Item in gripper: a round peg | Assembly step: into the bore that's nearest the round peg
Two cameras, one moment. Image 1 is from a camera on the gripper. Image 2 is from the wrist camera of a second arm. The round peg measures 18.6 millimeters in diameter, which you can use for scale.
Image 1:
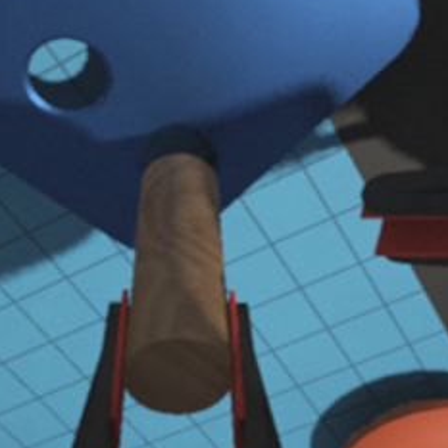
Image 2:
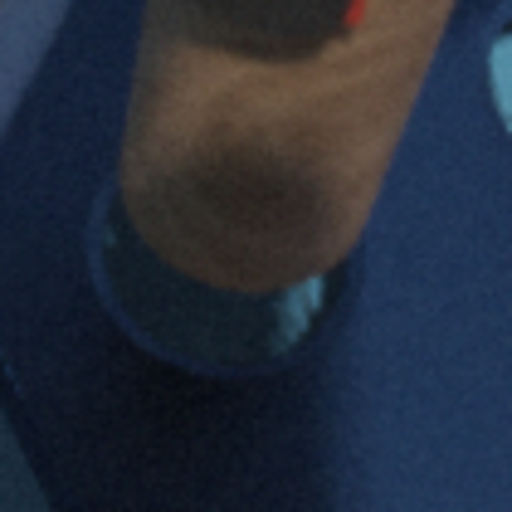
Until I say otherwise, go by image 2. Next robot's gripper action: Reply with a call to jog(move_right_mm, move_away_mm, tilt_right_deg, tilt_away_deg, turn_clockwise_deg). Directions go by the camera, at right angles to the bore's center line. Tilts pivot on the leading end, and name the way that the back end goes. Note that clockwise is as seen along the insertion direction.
jog(0.0, 0.0, 0, 0, 0)
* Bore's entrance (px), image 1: [180, 159]
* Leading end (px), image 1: [179, 186]
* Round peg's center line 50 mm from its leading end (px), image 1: [178, 351]
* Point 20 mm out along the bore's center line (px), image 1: [179, 206]
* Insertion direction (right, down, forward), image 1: [0.00, -0.46, 0.89]
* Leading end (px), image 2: [245, 175]
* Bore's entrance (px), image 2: [226, 245]
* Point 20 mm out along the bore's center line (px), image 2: [259, 124]
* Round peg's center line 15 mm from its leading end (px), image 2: [273, 74]
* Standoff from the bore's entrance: 12.0 mm
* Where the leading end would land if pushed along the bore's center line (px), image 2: [226, 245]
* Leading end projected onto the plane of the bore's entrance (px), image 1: [180, 159]
